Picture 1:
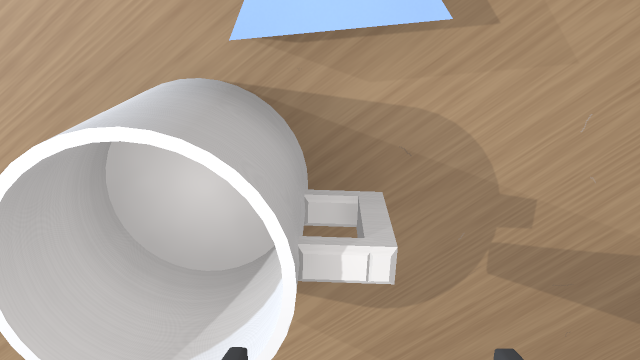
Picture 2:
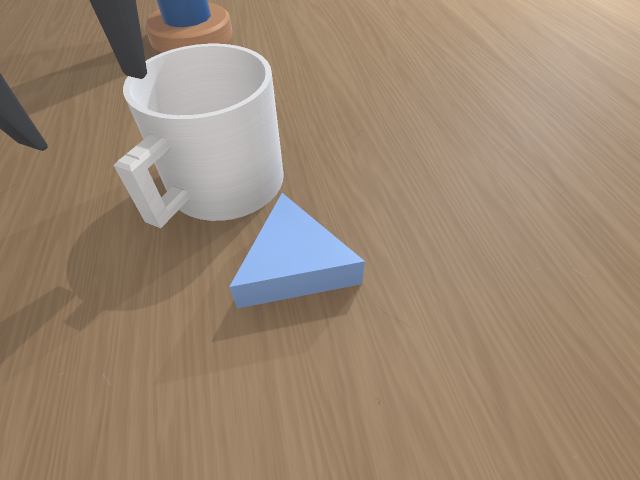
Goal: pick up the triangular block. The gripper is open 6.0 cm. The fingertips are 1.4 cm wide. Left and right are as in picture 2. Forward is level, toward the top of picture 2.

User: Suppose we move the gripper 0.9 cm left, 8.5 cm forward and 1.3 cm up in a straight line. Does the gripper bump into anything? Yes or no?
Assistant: No
